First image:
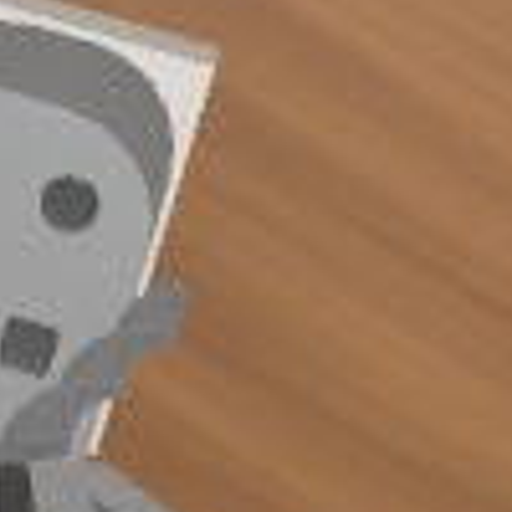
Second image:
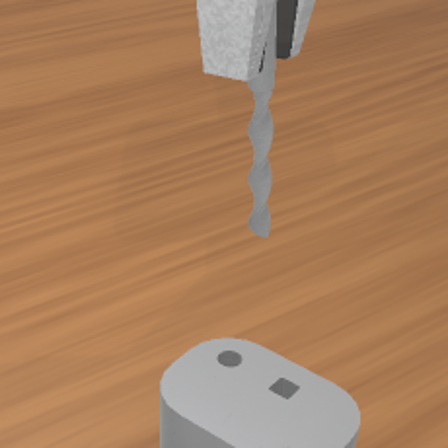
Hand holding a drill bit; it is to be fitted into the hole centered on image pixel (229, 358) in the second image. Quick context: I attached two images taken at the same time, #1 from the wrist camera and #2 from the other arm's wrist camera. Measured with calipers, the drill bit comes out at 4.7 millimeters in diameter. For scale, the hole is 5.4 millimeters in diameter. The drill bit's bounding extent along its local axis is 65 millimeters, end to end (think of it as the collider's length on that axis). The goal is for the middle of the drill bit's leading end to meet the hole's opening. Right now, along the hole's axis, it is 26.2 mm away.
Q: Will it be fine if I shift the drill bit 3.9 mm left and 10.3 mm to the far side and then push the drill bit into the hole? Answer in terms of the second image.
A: No. That move goes the wrong way. Tilt the drill bit's back end 3.3° right and 13.7° to the far side, pivoting on its leading end. Shift the drill bit 3.9 mm left and 10.3 mm to the near side. Then push it straight in.
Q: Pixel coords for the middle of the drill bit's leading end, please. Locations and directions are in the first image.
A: (171, 305)
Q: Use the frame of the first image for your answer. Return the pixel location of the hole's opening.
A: (70, 204)
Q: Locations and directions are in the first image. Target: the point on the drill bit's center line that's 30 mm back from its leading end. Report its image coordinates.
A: (34, 441)
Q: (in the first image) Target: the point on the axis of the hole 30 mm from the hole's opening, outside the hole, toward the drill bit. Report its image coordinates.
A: (27, 308)
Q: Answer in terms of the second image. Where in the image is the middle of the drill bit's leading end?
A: (259, 231)
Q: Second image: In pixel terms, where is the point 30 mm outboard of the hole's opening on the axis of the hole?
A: (238, 241)
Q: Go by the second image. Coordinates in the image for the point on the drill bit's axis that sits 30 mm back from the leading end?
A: (260, 113)
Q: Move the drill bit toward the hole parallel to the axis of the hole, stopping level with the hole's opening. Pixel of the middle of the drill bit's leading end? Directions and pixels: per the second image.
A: (250, 330)
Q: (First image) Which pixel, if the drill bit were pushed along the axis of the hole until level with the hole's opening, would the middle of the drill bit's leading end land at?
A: (192, 214)
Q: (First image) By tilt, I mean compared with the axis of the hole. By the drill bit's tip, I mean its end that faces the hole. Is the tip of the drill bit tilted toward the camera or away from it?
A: toward
